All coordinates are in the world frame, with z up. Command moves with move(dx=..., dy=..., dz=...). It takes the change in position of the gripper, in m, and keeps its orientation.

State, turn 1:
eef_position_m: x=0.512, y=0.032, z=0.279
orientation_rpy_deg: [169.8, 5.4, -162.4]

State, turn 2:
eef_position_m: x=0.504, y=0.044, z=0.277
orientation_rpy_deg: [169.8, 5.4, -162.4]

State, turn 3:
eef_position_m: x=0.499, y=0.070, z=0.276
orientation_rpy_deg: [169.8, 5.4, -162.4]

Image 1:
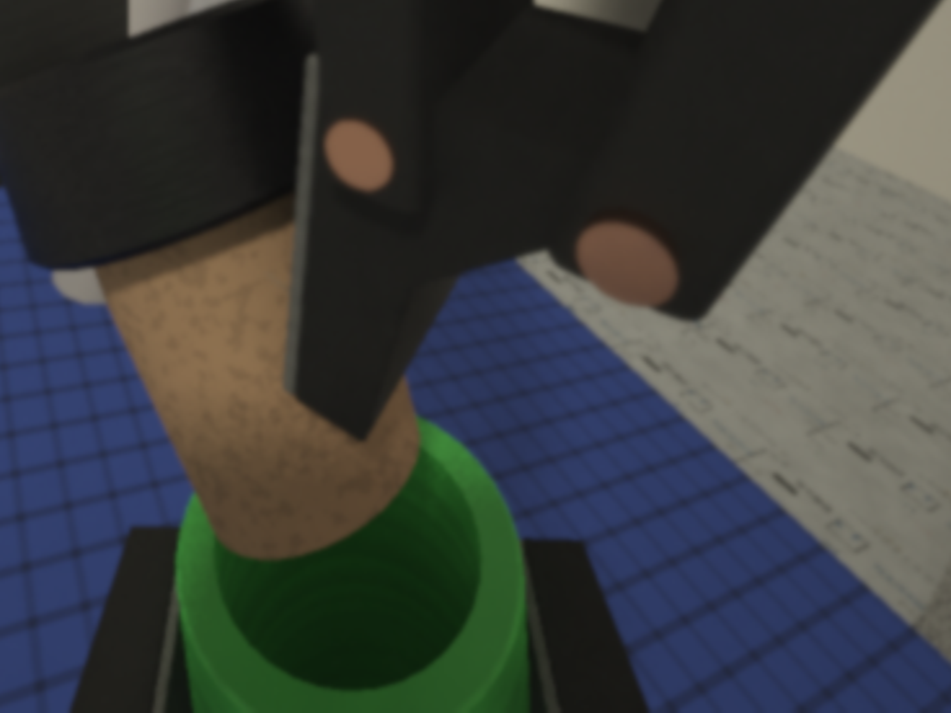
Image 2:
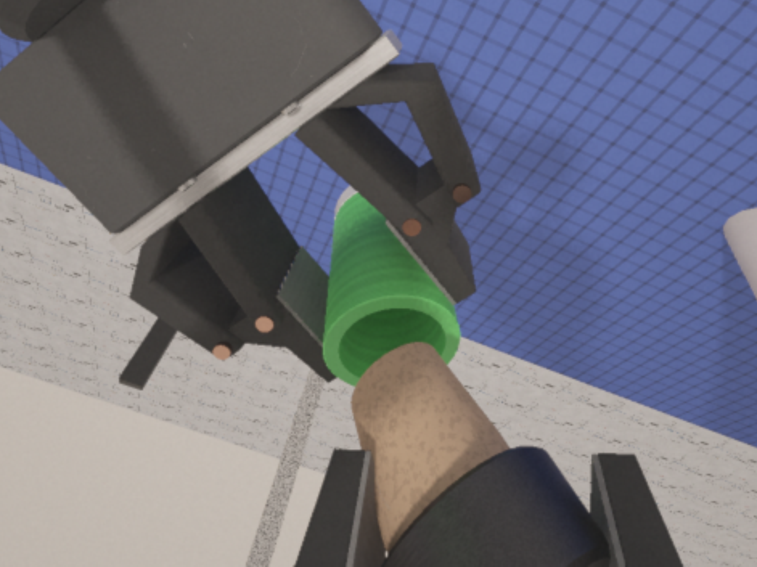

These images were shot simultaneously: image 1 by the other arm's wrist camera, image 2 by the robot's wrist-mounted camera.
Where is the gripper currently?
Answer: x=0.499, y=0.070, z=0.276
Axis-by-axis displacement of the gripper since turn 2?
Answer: x=-0.005, y=0.026, z=-0.001
